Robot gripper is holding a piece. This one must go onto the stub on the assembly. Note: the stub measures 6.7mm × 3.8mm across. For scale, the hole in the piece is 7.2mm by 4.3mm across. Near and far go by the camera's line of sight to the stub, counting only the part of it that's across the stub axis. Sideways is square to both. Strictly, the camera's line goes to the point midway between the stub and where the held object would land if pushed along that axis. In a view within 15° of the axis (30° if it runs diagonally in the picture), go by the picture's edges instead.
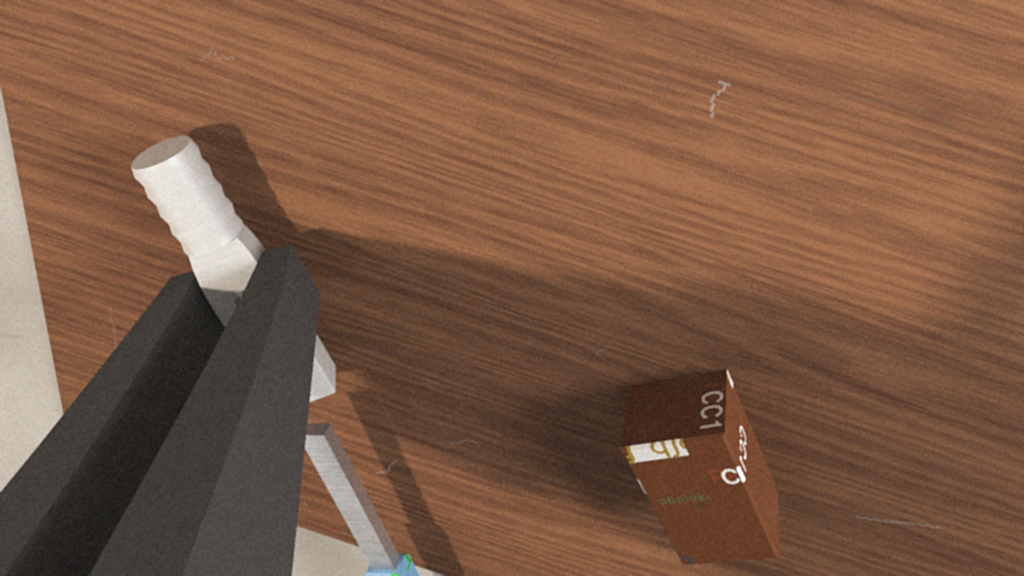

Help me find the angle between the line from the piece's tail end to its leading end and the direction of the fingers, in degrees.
90°

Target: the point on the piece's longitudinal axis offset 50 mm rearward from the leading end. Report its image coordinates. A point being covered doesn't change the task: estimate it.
[195, 207]

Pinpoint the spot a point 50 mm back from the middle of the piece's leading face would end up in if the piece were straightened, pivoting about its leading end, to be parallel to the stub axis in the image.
[211, 201]

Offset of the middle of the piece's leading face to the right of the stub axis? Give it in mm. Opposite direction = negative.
3.2

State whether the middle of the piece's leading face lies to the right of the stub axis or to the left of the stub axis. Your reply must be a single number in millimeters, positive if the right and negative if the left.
3.2

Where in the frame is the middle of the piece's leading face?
[309, 388]

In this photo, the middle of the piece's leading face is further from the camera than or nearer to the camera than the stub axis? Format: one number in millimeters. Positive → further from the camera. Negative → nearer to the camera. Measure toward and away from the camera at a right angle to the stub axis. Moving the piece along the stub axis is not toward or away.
4.5

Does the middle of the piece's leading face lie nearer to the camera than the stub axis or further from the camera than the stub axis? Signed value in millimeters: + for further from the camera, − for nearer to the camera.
4.5

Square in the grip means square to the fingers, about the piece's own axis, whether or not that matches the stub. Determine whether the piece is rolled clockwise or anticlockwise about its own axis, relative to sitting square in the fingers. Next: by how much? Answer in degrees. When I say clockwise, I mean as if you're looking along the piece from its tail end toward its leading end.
Anticlockwise, 11°

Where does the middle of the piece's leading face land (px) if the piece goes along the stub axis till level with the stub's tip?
[321, 411]

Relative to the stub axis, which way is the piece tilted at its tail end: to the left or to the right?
Left

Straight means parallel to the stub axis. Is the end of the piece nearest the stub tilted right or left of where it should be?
right

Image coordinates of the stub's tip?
[314, 429]

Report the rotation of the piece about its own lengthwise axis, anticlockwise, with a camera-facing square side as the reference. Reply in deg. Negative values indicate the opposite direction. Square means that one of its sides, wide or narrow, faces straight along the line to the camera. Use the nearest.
-20

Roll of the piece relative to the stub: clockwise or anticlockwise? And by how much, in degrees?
Anticlockwise, 23°

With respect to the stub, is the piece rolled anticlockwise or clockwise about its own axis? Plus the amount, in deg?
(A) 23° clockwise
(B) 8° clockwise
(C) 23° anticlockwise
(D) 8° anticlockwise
C

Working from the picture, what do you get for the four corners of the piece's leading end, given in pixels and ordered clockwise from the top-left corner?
[284, 384], [336, 365], [336, 393], [281, 413]

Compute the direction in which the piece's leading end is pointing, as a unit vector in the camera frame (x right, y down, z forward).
[0.30, 0.76, 0.57]
